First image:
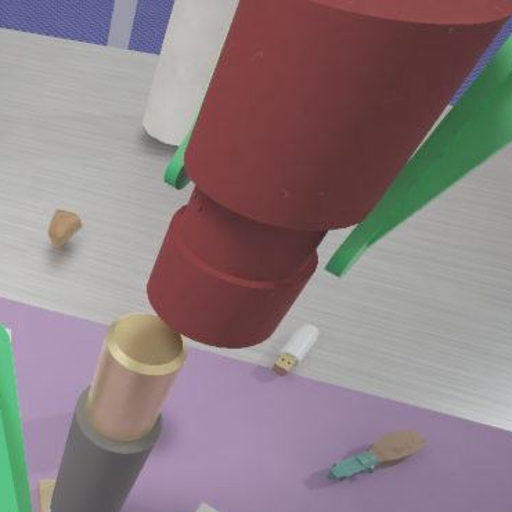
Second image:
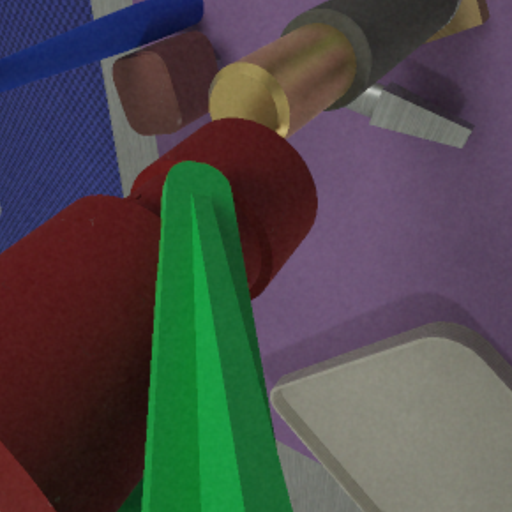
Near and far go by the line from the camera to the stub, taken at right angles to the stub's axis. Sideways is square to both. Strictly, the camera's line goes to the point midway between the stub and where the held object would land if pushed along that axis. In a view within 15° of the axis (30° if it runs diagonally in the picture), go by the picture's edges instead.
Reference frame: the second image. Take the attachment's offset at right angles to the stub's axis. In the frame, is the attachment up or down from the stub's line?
It's down from the line in the frame.
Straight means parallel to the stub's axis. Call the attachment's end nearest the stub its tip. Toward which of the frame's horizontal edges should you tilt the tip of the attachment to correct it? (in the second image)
Toward the bottom edge
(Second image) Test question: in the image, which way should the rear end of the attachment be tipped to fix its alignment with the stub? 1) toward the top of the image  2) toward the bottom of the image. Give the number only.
1
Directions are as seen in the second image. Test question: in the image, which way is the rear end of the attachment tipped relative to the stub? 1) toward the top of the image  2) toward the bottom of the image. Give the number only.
2
